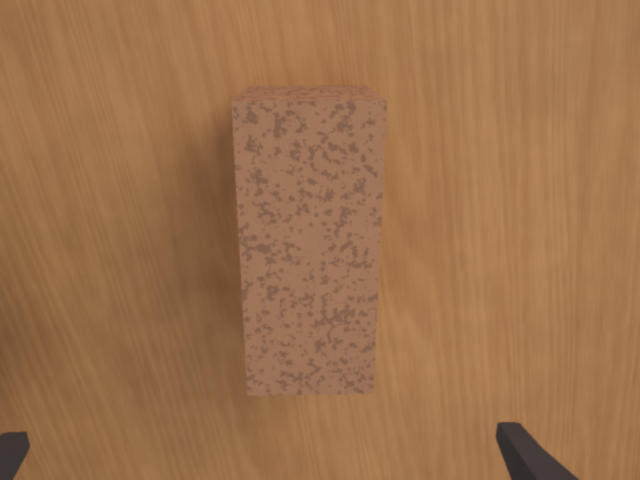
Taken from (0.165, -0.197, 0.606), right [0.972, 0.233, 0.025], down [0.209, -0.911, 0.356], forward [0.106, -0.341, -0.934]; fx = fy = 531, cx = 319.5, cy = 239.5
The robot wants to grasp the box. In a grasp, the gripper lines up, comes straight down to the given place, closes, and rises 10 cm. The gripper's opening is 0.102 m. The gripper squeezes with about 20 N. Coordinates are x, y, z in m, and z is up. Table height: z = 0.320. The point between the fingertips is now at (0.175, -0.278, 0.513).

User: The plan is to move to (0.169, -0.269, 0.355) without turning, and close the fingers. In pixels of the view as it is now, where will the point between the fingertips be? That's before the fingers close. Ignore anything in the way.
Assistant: (280, 192)

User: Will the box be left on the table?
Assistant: No.

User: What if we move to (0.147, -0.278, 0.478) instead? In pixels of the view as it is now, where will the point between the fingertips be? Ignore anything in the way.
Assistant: (174, 327)

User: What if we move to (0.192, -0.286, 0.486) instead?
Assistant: (328, 399)
